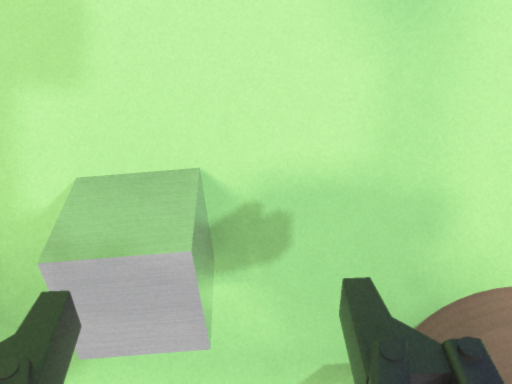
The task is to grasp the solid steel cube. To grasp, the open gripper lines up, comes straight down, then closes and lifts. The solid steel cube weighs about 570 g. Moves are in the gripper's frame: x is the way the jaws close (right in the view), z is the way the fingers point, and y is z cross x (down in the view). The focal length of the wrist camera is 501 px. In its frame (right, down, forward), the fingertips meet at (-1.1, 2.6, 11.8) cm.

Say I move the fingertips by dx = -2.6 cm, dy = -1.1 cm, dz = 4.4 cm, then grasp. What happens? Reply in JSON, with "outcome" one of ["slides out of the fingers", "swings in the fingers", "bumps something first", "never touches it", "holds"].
{"outcome": "never touches it"}

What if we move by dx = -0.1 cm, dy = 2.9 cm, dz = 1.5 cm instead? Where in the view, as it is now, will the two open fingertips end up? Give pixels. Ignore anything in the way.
(106, 337) and (319, 327)

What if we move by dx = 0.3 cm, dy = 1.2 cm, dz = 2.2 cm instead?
(116, 277) and (335, 268)

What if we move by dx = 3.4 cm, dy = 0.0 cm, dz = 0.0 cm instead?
(220, 302) and (482, 291)

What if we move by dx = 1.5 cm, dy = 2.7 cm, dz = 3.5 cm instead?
(169, 280) and (361, 271)

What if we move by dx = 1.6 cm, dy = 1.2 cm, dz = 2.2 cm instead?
(163, 276) and (380, 266)

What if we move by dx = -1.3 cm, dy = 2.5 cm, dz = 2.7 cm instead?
(75, 299) and (277, 290)
